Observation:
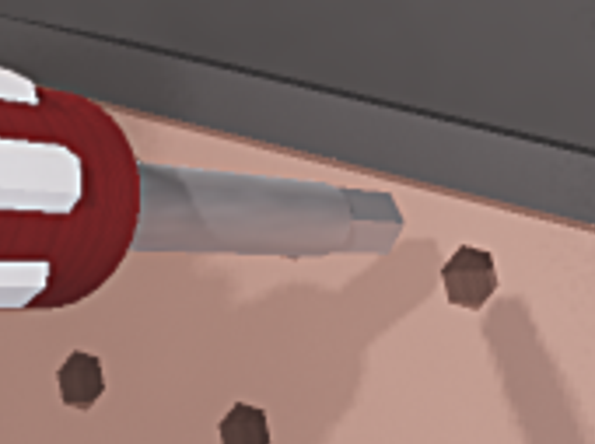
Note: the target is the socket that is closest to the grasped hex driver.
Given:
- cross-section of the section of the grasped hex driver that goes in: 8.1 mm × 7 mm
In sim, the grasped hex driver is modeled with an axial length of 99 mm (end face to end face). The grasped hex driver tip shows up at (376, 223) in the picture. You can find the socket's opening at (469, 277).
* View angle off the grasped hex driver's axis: 35°
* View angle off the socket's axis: 36°
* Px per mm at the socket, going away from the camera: 6.9
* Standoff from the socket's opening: 17.9 mm
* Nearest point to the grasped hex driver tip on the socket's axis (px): (372, 276)
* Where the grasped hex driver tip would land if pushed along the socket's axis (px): (473, 229)

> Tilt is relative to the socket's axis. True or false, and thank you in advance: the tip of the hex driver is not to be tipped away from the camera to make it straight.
True

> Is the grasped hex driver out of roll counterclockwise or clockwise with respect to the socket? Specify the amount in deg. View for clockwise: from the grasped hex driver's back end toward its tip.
Counterclockwise, 12°

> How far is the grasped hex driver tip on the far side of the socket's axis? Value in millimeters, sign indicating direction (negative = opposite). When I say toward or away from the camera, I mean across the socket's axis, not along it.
-0.2

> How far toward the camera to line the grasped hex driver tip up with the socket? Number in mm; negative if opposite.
-0.2

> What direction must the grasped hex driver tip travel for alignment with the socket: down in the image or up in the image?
Down
